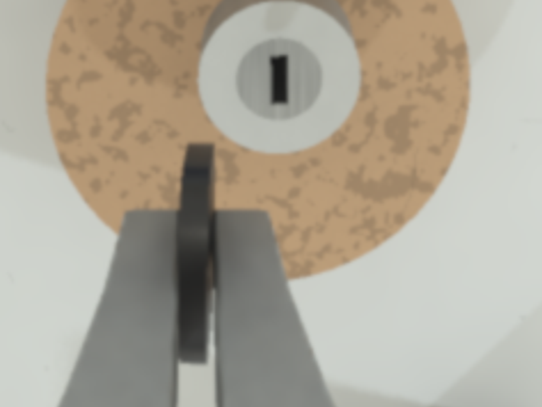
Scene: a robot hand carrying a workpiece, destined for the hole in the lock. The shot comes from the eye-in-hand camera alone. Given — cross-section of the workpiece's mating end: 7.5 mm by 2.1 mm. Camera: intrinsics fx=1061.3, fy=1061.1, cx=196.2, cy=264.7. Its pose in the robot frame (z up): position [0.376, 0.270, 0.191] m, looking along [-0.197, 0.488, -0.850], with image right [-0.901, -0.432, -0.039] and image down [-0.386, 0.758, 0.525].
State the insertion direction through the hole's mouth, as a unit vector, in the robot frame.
[0.00, 0.00, -1.00]
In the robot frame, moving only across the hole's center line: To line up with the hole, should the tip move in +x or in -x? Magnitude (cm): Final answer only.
-x, 0.63 cm
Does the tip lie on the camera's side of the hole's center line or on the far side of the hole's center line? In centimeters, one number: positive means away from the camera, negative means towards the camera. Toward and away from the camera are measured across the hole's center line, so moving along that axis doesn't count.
0.68
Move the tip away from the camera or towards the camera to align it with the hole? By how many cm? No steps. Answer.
towards, 0.68 cm
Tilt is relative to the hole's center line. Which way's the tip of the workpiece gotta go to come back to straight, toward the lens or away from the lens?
Toward
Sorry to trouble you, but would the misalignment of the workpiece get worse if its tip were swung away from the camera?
Yes
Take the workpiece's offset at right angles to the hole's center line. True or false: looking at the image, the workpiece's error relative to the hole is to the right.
False
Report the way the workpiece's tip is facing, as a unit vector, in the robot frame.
[-0.09, 0.16, -0.98]
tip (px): [208, 174]
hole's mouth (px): [279, 80]
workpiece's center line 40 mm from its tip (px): [194, 278]
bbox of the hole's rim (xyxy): [270, 55, 287, 104]
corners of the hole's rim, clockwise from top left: [270, 55], [287, 55], [287, 104], [270, 104]
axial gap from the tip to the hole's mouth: 1.87 cm
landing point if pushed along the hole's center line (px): [211, 121]
